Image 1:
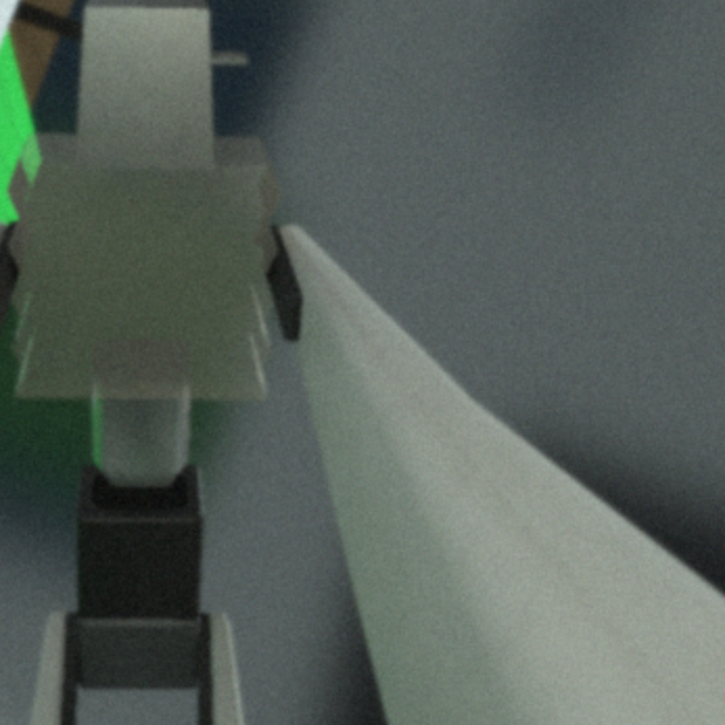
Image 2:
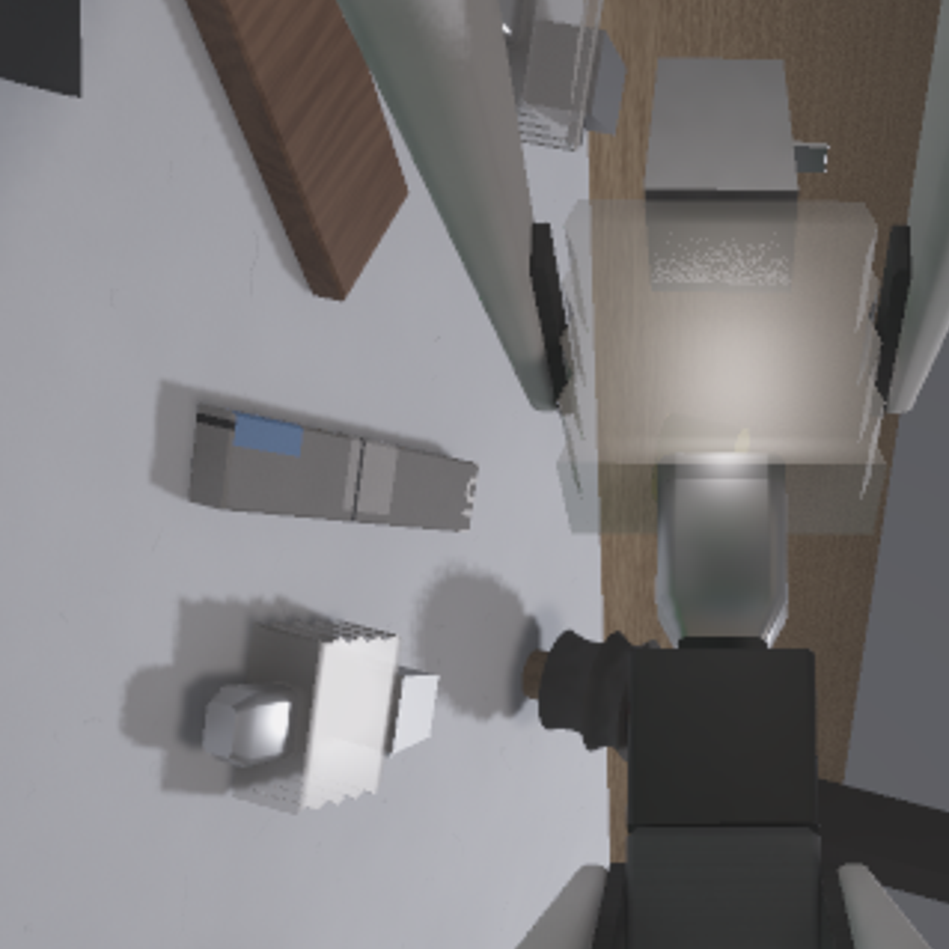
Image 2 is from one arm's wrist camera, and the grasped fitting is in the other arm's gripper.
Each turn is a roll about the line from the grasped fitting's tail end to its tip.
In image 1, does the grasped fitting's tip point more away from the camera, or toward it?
away
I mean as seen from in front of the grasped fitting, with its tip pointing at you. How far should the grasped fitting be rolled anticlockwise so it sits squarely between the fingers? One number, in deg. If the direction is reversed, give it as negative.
0.0
